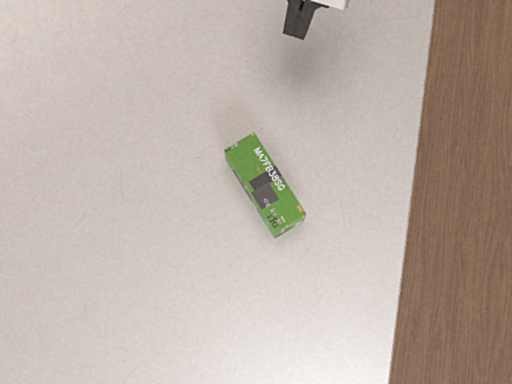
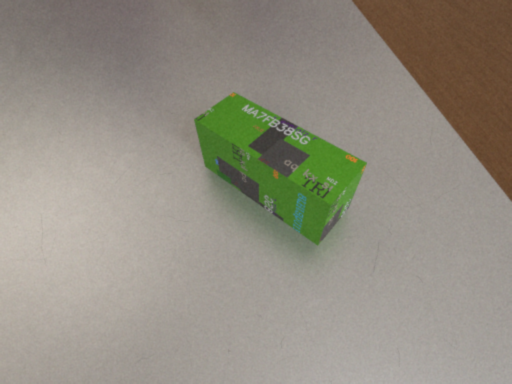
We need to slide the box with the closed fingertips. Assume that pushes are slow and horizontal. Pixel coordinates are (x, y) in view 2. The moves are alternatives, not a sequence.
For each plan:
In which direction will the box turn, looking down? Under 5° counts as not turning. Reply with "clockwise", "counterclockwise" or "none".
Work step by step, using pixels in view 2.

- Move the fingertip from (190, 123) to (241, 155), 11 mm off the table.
Center of mass: (273, 164)
The line of the push goes through the center of mass.
That leaves almost no lever to turn it.
Answer: none

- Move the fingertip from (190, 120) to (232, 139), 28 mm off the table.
Center of mass: (273, 164)
The line of the push goes through the center of mass.
That leaves almost no lever to turn it.
Answer: none
